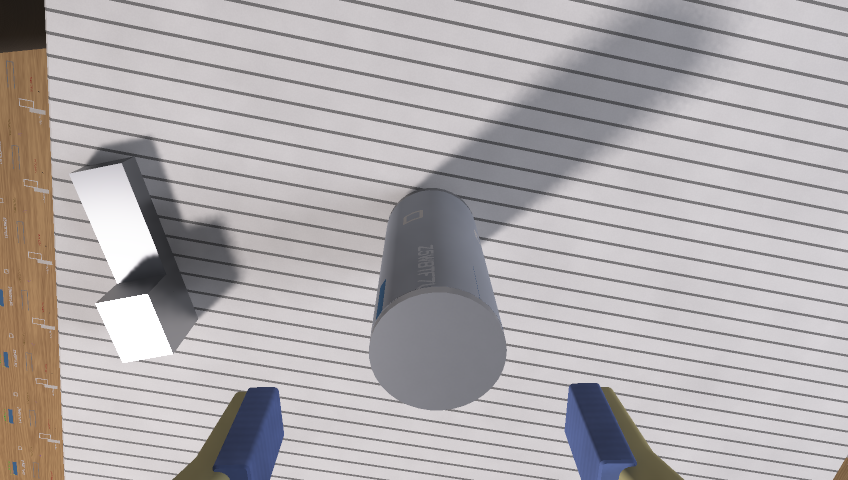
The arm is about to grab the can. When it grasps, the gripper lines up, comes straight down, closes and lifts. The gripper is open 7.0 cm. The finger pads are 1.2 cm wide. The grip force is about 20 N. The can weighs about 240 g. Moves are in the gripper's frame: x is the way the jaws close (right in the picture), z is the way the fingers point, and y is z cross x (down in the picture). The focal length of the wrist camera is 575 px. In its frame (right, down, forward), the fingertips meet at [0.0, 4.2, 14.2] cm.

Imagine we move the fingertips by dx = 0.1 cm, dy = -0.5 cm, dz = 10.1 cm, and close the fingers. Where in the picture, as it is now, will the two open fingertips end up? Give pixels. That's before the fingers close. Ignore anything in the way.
[337, 239] and [509, 237]

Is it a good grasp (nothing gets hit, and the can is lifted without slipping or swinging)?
No
